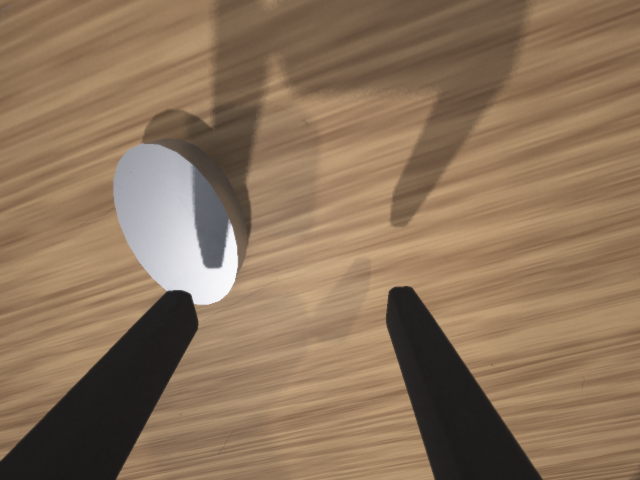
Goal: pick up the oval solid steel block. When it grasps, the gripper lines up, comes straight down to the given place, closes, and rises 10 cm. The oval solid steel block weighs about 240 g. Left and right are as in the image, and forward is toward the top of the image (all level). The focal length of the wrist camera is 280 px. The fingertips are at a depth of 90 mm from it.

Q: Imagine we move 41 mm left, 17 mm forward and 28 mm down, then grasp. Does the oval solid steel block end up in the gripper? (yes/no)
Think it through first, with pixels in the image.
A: Open fingertips: (108, 227) and (268, 224)
Their height above the table: 7 mm
Way in: clear.
The fingers overlap it by 9 mm from their tips.
Width at the pads: 39 mm
Once gripped, the pads press on it head-on.
Weight: about 240 g
Center of mass: (188, 226), 1 mm horizontally from the middle of where it's gripped
The pads can hold that.
Answer: yes

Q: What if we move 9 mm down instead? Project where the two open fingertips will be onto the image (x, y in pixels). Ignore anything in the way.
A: (205, 293) and (381, 290)

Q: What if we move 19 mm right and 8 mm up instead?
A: (248, 326) and (456, 322)
